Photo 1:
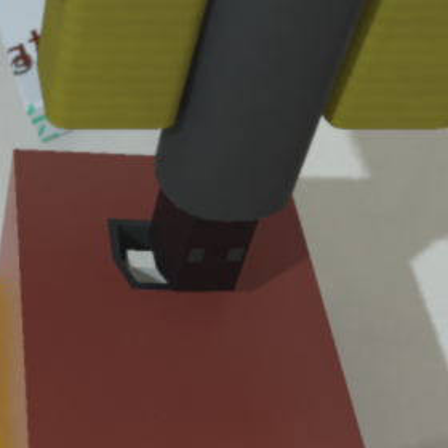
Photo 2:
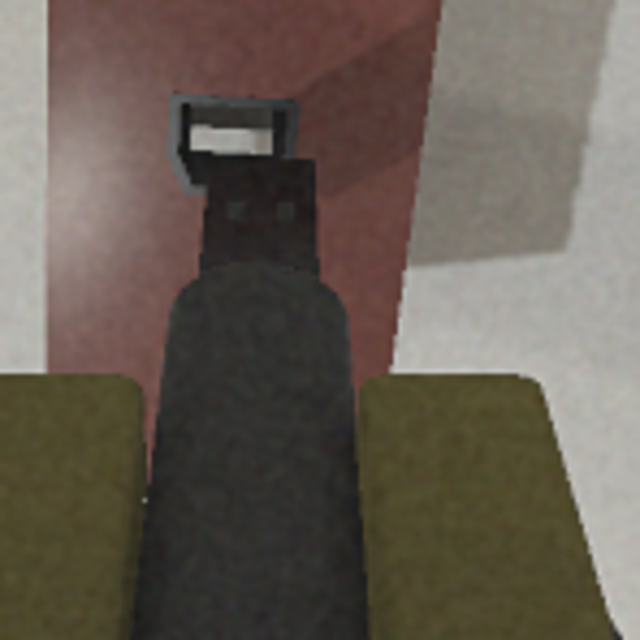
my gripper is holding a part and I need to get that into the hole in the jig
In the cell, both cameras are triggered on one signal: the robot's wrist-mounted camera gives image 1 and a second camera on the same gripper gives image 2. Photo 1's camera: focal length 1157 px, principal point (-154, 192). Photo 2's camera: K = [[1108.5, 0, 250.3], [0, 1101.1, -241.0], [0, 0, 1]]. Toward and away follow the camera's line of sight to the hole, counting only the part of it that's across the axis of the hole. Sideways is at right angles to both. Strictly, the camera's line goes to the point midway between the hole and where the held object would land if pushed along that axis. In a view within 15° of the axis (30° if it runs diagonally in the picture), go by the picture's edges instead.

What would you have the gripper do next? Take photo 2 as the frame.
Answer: Turn the part 4° clockwise, as seen from its rear end. Shift the part 2.4 mm left and 2.9 mm toward the camera. Then guide it straight in.
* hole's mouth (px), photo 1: (161, 254)
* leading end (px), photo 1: (195, 263)
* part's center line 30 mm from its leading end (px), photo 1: (269, 20)
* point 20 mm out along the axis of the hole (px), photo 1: (206, 103)
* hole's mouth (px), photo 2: (231, 147)
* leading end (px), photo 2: (261, 195)
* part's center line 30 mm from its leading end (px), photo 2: (251, 609)
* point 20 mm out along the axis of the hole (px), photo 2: (226, 359)
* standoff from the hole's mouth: 2.0 mm
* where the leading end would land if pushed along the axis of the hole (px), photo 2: (261, 178)
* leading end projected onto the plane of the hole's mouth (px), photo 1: (191, 276)

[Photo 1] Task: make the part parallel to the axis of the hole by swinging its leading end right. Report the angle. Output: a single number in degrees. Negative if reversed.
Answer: -1

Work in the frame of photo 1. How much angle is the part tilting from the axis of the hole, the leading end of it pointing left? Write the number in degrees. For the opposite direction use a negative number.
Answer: -1
